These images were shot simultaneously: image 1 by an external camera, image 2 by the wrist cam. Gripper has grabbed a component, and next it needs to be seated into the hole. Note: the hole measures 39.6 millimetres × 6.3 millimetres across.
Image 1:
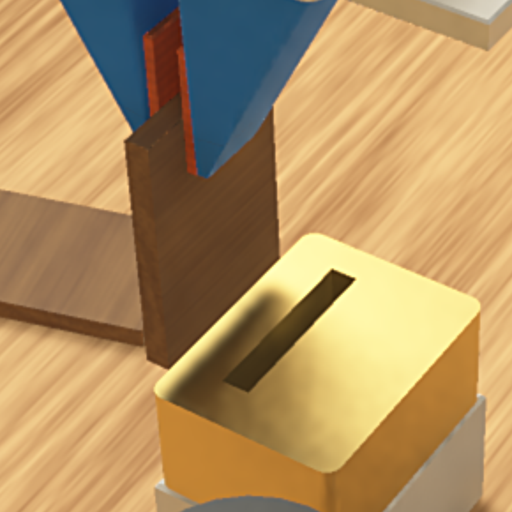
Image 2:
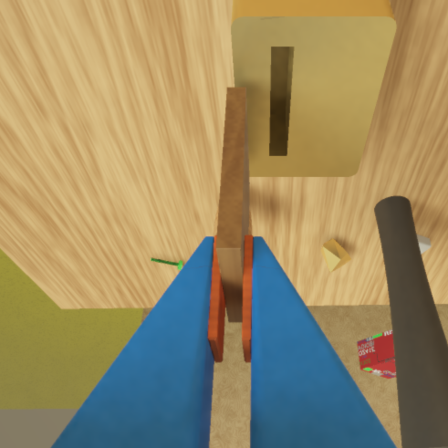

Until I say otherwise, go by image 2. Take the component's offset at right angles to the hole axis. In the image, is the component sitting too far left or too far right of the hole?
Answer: Left

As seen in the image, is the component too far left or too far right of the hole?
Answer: Too far left

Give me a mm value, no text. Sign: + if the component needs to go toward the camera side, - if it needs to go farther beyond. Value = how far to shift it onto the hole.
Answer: 8.2

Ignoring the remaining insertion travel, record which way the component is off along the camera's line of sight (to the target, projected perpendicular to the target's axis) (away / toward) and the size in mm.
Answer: Away, 8.2 mm
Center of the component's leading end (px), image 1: (215, 309)
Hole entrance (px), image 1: (291, 328)
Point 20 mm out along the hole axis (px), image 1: (288, 254)
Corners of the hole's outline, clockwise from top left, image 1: (331, 268), (357, 278), (248, 392), (222, 381)
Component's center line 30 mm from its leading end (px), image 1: (206, 193)
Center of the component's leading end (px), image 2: (239, 140)
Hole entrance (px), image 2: (280, 108)
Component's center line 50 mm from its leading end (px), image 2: (234, 274)
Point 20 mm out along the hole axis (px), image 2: (281, 154)
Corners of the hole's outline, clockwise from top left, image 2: (271, 46), (294, 46), (287, 156), (269, 156)
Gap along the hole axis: 5.3 mm
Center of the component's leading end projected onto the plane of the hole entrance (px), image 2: (240, 129)
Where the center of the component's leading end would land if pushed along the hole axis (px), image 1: (216, 328)
